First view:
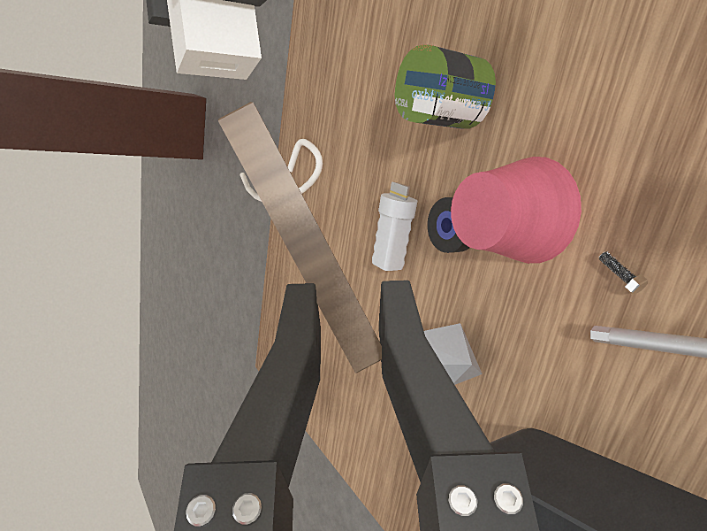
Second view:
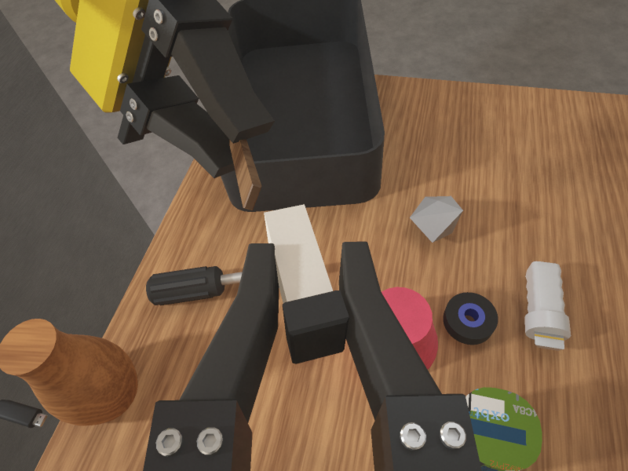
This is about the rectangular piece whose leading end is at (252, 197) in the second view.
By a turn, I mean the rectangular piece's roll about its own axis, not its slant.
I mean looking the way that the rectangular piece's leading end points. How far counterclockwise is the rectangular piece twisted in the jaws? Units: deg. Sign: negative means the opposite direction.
-4
